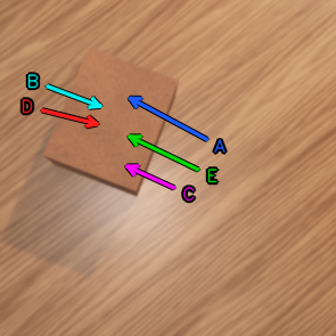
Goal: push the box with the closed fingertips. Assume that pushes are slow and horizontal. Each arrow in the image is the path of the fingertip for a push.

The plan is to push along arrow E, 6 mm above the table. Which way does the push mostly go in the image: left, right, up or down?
left

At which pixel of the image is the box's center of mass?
[113, 124]

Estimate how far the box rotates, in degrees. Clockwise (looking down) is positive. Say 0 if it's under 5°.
0
